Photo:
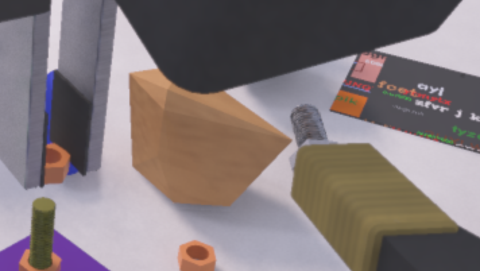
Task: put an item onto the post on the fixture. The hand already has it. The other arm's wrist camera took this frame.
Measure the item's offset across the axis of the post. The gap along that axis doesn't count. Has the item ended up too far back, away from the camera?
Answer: No
